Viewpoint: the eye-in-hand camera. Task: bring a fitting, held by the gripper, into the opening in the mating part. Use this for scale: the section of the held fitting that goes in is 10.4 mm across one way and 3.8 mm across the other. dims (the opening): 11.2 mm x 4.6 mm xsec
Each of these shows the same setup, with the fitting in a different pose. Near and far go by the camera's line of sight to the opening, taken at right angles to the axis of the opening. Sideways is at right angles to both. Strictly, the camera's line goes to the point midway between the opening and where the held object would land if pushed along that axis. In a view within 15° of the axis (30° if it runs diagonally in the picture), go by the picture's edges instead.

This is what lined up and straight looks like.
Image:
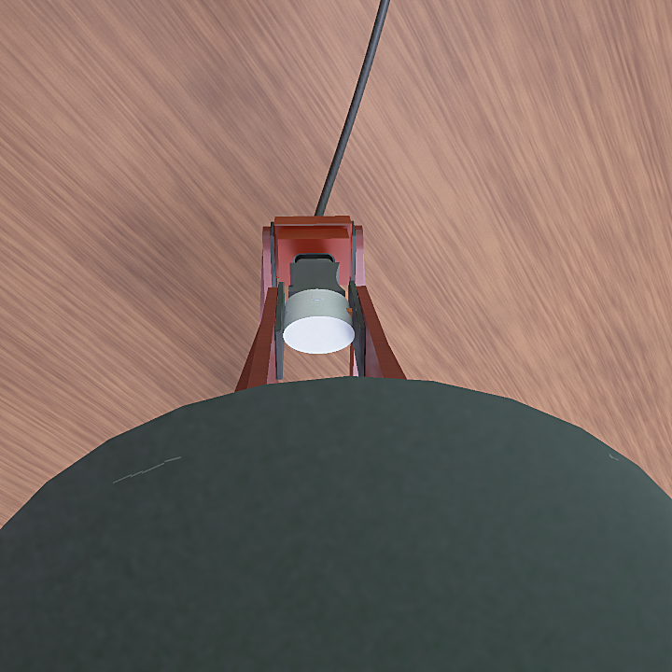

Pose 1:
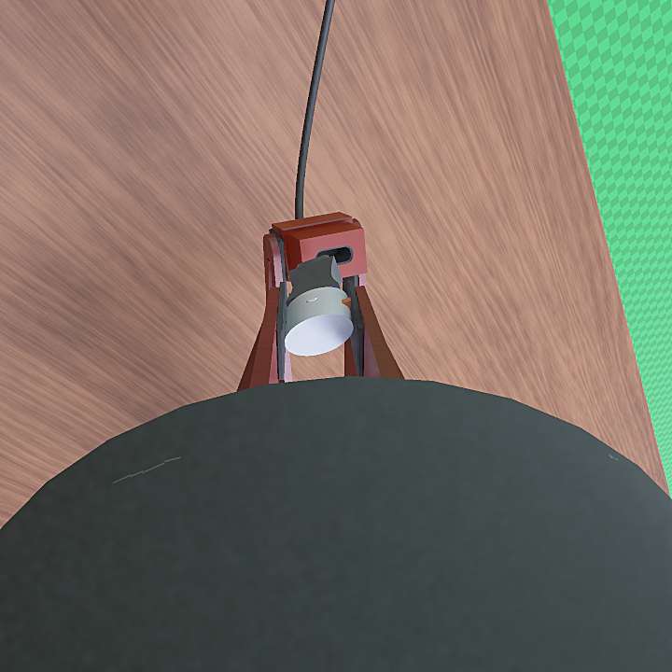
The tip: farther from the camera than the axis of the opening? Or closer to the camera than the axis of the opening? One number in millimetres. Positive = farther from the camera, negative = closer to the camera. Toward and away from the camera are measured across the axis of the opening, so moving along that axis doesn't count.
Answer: -8.0

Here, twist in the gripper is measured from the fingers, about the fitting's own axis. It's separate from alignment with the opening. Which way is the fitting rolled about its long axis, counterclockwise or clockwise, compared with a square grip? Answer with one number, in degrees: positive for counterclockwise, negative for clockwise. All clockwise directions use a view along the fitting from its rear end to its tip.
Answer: 19

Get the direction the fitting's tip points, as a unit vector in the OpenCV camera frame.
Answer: [-0.05, -0.37, 0.93]

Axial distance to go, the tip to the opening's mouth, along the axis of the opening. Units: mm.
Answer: 8.1 mm

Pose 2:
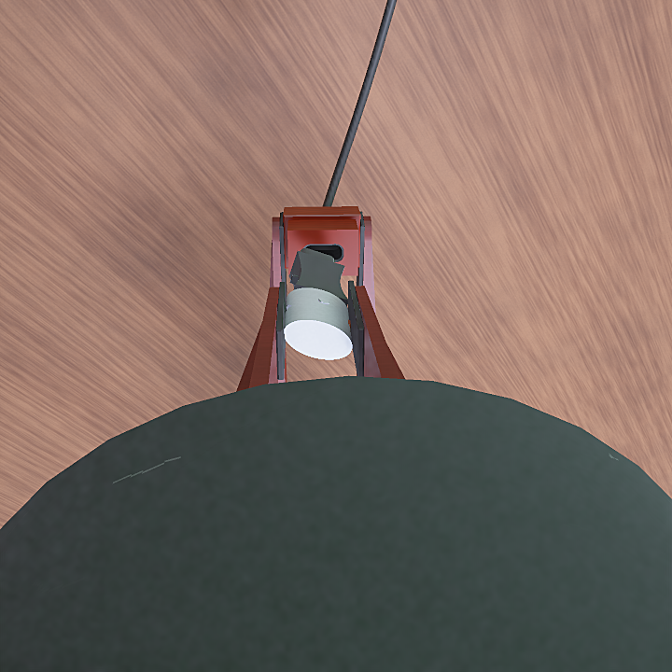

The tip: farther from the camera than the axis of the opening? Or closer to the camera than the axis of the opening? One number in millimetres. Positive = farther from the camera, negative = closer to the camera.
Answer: -0.5

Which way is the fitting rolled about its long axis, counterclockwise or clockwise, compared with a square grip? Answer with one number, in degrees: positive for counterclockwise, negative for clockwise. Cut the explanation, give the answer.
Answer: -19

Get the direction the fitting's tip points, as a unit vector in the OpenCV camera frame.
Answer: [-0.03, -0.43, 0.90]

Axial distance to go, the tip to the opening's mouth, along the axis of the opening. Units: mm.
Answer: 5.5 mm

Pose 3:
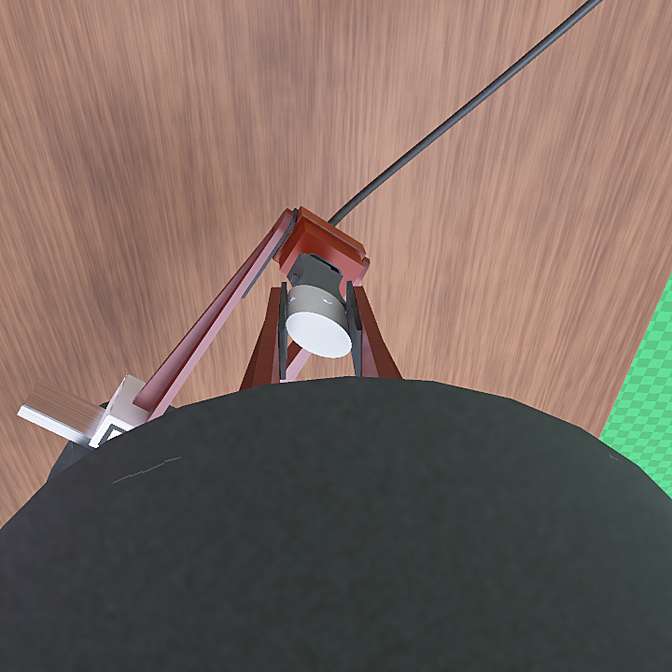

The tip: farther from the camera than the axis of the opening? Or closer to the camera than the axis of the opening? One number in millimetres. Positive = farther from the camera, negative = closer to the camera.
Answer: -2.5

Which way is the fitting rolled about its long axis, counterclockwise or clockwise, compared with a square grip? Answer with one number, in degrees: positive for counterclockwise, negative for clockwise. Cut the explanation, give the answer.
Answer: -30

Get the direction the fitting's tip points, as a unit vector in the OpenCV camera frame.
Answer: [-0.05, -0.37, 0.93]

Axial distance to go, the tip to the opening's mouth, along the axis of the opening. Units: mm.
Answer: 2.7 mm

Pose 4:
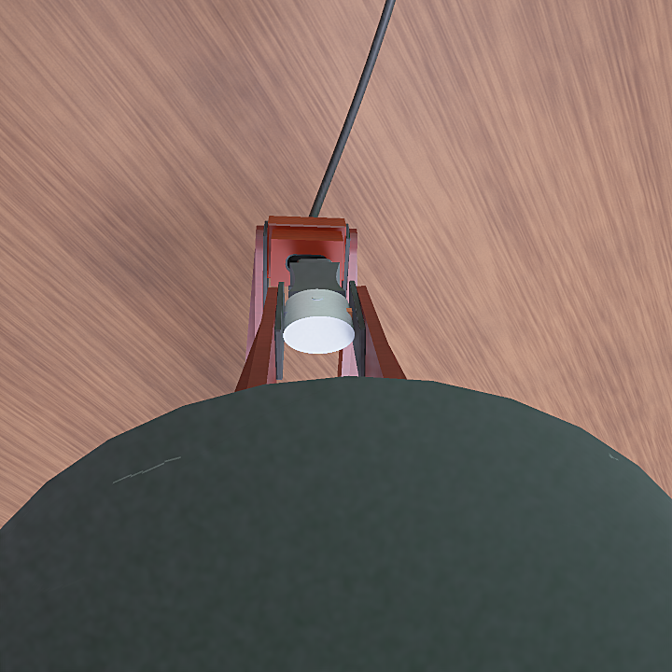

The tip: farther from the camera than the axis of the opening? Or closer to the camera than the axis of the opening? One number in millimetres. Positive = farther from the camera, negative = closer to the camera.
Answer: 0.3

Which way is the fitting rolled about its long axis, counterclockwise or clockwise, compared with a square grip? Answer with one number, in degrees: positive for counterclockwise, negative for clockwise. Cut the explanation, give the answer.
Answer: 0

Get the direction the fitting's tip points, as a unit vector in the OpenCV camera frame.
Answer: [-0.05, -0.37, 0.93]

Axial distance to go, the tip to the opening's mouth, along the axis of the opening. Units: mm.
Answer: 0.2 mm

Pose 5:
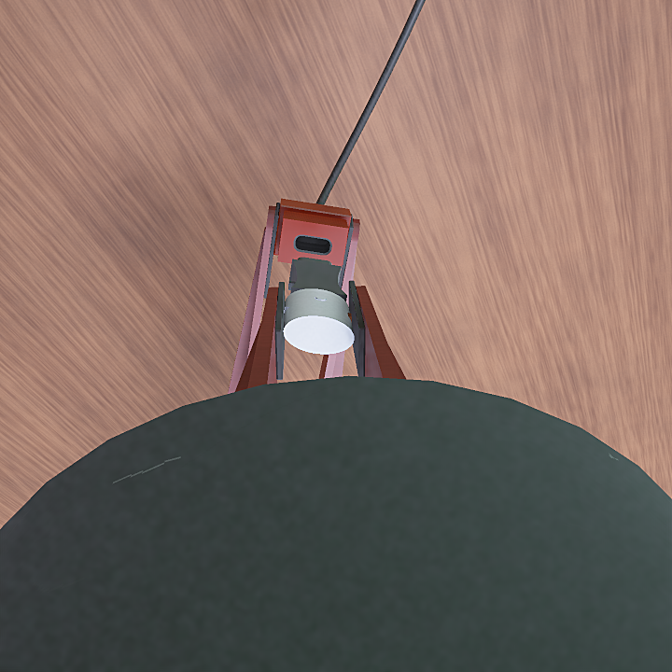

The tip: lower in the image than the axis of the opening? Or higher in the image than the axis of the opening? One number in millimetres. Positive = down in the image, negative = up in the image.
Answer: 0.0

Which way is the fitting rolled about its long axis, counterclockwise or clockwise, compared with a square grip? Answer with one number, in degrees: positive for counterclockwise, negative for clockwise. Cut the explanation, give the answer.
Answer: -10

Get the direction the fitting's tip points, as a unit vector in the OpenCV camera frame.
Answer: [-0.05, -0.37, 0.93]

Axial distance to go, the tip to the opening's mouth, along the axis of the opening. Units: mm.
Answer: Hard to tell from nearly end-on: roughly 4 to 28 mm. A look from the side would help.
